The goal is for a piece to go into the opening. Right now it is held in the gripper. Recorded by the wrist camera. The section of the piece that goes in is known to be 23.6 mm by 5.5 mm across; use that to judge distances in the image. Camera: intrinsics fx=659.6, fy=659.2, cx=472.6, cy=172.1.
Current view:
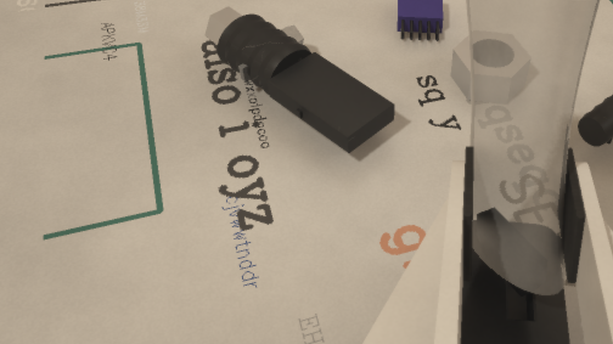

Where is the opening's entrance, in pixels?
(520, 280)
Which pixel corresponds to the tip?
(508, 273)
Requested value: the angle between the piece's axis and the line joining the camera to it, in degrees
46°
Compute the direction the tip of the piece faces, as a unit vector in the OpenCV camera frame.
[-0.01, 0.81, 0.58]
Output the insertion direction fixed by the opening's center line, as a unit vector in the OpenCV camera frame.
[-0.10, 0.76, 0.64]
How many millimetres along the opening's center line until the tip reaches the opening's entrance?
3.3 mm
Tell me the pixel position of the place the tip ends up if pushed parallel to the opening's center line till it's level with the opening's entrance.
(506, 281)
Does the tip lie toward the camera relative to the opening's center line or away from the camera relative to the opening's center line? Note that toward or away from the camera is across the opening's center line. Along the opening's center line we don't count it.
Toward
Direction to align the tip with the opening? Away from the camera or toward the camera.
Away
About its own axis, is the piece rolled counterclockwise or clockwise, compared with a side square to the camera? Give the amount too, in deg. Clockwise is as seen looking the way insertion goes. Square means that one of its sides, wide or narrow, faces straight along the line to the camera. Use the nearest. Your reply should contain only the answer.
Counterclockwise, 36°
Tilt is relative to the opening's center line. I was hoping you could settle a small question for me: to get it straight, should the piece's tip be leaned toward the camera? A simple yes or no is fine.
No
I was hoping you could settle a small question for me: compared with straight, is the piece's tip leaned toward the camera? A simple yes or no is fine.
Yes
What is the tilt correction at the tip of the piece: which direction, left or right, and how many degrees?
Left, 6°
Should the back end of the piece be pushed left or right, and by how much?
Right, 6°
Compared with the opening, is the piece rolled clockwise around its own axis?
No
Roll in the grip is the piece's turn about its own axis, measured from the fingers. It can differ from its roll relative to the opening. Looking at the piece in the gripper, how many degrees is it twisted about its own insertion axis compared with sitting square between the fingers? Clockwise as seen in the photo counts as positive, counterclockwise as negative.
-32°
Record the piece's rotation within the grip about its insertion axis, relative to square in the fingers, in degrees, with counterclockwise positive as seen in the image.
+32°
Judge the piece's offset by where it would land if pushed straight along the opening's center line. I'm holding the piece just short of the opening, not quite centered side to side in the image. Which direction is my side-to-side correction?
Rightward.
